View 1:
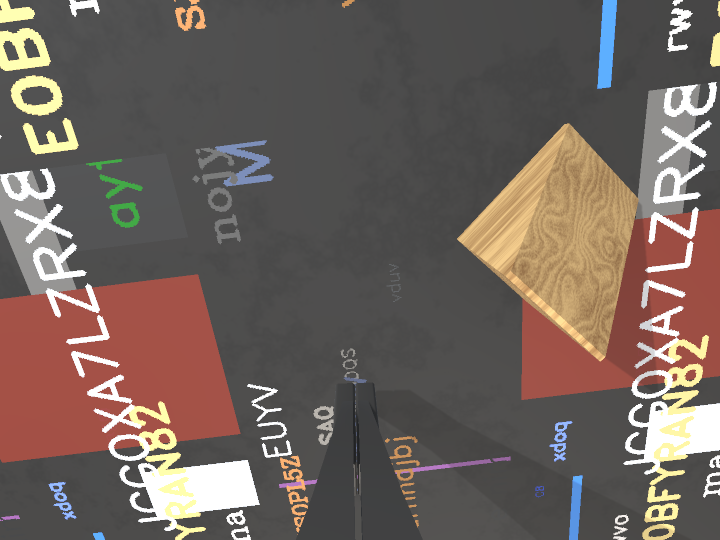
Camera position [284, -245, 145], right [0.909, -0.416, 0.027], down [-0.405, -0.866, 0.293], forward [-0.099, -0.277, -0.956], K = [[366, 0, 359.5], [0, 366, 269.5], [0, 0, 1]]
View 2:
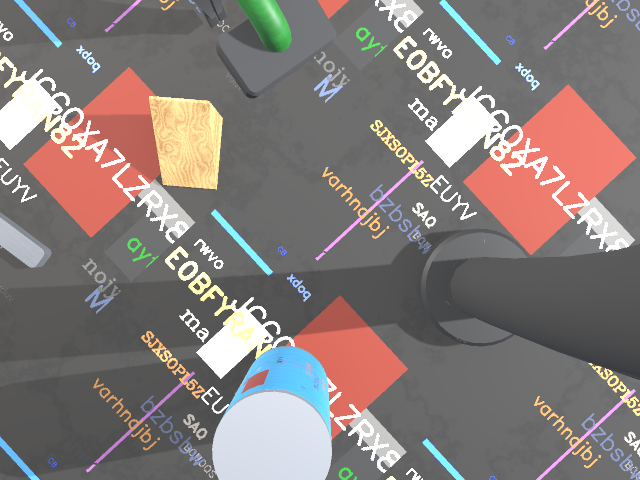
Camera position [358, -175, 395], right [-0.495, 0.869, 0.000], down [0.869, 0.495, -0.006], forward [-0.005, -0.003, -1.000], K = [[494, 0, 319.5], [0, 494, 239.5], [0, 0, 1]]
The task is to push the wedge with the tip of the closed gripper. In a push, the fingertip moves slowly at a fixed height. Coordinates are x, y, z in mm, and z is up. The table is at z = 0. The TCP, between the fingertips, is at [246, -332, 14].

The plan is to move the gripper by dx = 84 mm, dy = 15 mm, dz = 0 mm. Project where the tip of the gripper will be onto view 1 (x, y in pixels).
[536, 284]

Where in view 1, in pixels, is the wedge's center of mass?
[550, 244]

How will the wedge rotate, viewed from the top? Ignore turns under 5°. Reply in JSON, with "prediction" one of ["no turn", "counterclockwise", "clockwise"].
{"prediction": "counterclockwise"}

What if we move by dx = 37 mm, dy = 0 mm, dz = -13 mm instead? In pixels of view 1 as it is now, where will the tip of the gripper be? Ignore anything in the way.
[431, 346]

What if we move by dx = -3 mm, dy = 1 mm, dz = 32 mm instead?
[348, 457]

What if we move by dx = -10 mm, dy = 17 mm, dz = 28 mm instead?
[307, 420]

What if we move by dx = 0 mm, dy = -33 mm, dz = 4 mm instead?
[387, 460]
